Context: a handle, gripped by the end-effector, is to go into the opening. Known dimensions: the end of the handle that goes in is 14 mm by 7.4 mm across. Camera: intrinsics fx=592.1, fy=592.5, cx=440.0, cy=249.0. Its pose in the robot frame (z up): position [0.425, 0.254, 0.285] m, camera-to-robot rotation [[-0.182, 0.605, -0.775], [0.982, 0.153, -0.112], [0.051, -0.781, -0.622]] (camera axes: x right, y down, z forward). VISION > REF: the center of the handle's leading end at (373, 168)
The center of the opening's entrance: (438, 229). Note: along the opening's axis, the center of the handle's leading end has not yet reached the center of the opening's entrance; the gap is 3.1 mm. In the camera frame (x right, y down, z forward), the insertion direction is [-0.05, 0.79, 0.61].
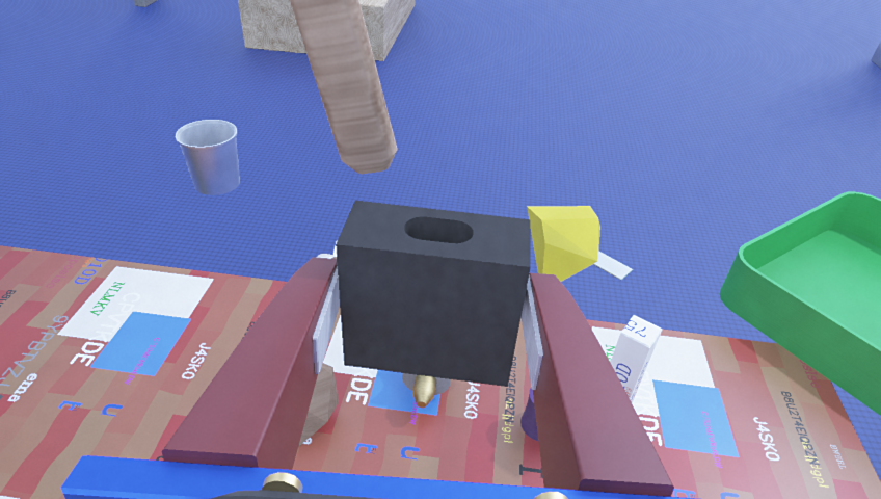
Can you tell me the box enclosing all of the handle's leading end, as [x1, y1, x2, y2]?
[356, 162, 389, 173]
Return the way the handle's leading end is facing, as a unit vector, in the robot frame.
[0.00, 0.24, -0.97]
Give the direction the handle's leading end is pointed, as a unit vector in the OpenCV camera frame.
[0.19, 0.80, 0.58]
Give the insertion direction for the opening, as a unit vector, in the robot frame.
[0.02, 0.00, -1.00]
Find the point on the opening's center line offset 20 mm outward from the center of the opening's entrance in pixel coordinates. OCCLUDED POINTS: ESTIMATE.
(443, 148)
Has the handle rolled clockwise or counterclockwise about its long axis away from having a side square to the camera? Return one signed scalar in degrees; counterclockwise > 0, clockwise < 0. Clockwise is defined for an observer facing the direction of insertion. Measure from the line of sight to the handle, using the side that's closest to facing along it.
-18
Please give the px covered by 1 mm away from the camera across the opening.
2.7
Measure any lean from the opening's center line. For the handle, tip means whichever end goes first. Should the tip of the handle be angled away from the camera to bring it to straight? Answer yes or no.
yes
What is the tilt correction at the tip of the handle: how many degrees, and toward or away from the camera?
2° away from the camera
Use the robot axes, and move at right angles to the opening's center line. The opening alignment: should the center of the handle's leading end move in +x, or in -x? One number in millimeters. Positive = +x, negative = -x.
17
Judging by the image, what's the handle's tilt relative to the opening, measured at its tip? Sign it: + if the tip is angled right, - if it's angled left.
14°
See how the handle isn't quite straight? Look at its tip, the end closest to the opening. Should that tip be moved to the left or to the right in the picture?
Left
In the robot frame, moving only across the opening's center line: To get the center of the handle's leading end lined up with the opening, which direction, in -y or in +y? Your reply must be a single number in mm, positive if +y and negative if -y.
20
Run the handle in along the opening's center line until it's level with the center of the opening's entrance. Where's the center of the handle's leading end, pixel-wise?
(373, 179)
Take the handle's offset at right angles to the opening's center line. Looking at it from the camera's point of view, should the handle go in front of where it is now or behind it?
front
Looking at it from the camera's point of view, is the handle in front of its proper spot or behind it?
behind
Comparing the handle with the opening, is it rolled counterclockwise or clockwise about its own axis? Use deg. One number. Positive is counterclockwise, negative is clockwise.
1
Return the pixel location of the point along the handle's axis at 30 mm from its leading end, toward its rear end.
(337, 46)
